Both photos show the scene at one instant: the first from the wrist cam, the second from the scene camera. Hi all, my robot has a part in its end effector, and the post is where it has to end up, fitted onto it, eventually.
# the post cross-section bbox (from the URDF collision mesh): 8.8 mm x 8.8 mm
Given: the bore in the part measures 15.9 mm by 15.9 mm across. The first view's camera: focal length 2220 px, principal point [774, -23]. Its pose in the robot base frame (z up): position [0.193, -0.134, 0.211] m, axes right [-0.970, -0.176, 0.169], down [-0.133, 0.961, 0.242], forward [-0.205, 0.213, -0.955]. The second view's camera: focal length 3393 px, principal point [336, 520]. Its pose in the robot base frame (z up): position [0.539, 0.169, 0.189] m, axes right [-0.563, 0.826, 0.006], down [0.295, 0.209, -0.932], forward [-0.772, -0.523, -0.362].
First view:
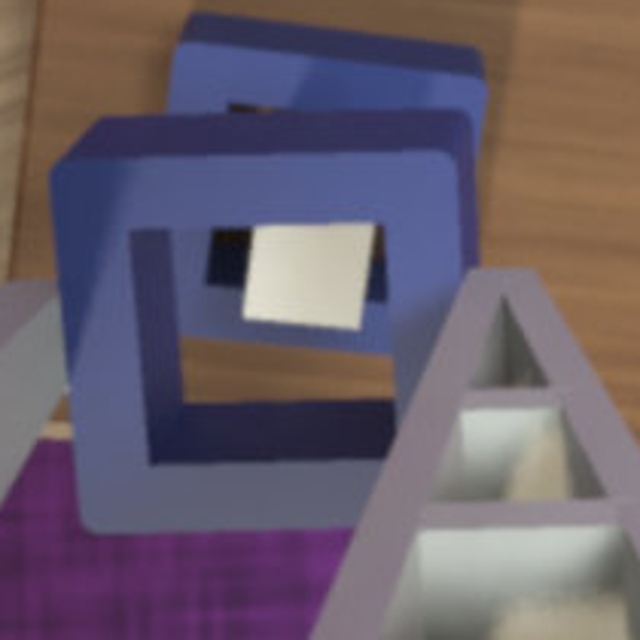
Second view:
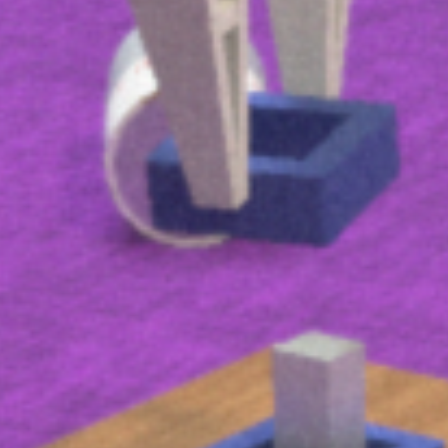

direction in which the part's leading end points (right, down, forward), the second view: [0.07, 0.88, 0.47]
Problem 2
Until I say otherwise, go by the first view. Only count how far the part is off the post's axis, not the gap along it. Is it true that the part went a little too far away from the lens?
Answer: No
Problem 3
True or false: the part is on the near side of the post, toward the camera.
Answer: True
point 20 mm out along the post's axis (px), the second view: [320, 198]
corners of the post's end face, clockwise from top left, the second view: [272, 348], [310, 331], [365, 343], [328, 360]
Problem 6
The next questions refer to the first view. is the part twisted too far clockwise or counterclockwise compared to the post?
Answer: counterclockwise
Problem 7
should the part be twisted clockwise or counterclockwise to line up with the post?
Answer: clockwise
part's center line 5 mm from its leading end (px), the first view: [279, 317]
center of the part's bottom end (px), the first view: [294, 290]
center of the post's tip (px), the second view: [319, 345]
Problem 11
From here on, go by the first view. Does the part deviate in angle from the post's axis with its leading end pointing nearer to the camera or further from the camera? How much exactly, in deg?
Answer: further, 0.1°
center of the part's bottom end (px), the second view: [277, 201]
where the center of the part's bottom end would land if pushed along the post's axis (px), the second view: [277, 340]
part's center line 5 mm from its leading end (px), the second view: [274, 166]
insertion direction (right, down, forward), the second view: [-0.01, 0.93, 0.36]
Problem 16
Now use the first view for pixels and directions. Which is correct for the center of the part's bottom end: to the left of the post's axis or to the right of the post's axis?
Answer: left
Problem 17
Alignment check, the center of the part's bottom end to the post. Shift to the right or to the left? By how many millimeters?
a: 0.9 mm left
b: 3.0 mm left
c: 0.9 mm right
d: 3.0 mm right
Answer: c
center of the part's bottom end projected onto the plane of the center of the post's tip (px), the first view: [303, 195]
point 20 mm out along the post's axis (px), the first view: [299, 378]
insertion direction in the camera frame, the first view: [-0.17, -0.24, 0.96]
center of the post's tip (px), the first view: [308, 269]
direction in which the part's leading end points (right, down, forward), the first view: [-0.02, -0.23, 0.97]
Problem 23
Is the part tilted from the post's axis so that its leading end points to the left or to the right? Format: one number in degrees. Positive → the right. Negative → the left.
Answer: 8.5
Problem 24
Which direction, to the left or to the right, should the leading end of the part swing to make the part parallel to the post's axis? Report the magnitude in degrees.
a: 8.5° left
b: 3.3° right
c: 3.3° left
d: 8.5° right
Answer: a
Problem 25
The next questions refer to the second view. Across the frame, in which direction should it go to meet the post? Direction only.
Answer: right
